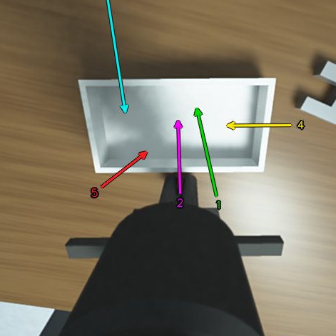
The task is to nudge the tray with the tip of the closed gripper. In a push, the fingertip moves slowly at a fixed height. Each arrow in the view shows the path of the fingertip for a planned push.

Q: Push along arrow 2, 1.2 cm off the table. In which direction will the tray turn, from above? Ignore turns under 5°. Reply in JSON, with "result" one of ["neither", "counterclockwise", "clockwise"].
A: {"result": "neither"}
